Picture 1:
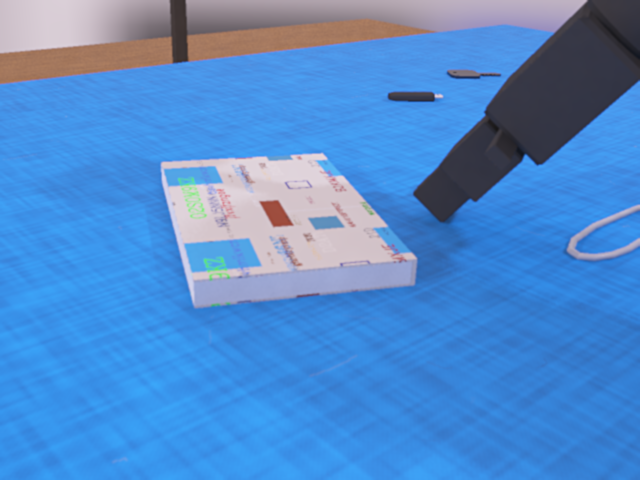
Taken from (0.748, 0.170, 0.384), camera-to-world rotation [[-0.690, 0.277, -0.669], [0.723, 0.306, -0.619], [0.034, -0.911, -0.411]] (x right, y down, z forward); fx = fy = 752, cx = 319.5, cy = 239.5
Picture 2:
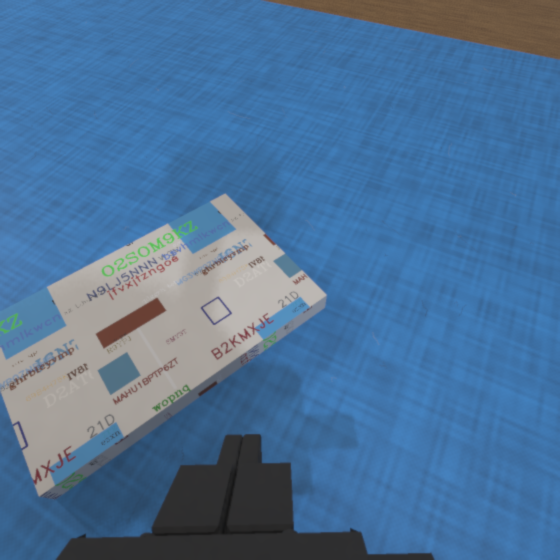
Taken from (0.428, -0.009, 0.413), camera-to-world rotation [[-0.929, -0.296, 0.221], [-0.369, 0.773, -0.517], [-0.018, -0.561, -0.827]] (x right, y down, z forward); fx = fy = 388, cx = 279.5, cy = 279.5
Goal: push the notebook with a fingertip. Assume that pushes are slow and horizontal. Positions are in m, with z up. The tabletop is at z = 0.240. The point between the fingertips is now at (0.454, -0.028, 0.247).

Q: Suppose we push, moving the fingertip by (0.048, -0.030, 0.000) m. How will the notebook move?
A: It slides along with almost no turn.
